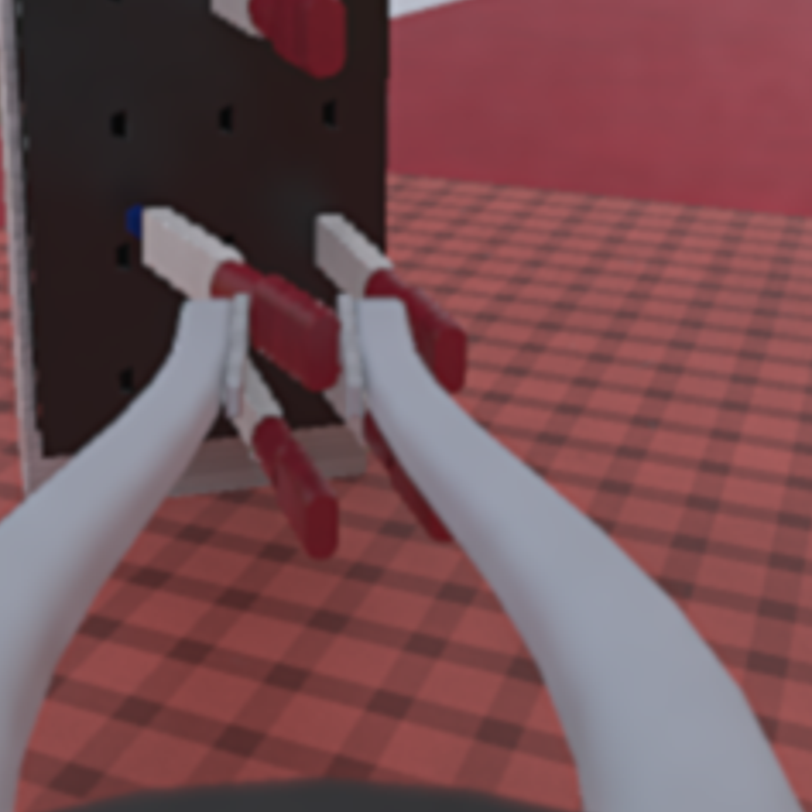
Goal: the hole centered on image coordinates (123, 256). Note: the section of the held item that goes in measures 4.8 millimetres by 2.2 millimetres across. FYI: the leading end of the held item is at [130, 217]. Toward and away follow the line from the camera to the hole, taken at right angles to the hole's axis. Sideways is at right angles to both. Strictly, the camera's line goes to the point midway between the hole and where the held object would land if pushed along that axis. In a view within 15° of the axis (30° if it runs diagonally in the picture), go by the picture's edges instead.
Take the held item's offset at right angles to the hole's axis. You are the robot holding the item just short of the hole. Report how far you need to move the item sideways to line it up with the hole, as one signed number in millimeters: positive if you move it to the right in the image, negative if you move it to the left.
-4.1 mm

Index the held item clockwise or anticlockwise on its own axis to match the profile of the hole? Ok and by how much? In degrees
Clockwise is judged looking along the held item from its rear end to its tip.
Hard to tell from this view: somewhere between 1 deg clockwise and 29 deg anticlockwise. A closer look or another angle would help.

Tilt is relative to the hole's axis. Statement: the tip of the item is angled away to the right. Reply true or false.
false

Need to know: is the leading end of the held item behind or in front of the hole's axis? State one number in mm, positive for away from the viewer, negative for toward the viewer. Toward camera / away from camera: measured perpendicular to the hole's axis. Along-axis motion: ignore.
-5.7
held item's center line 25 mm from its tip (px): [185, 256]
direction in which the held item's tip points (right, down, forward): [-0.44, -0.22, 0.87]
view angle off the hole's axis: 19 deg
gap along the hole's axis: 0.3 mm
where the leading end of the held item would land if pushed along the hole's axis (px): [129, 217]
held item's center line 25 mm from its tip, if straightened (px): [155, 261]
